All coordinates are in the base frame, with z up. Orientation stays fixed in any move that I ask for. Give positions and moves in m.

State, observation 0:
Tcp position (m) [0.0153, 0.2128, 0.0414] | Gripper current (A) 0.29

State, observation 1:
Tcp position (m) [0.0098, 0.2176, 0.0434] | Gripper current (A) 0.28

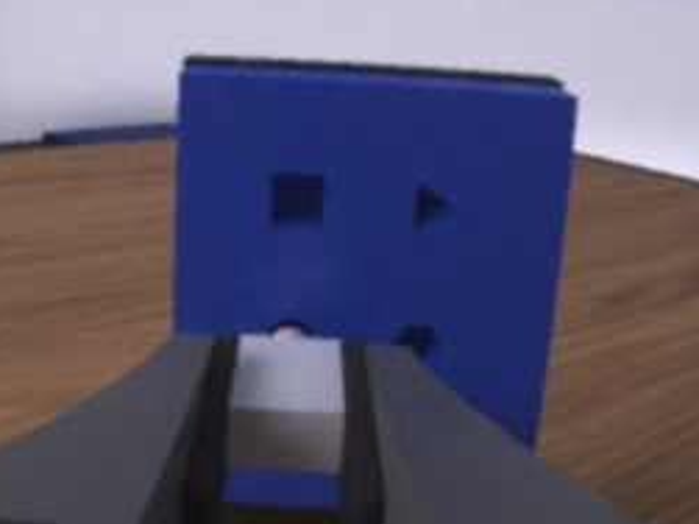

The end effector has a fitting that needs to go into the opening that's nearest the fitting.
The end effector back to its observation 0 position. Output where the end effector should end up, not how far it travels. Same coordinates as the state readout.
[0.0153, 0.2128, 0.0414]
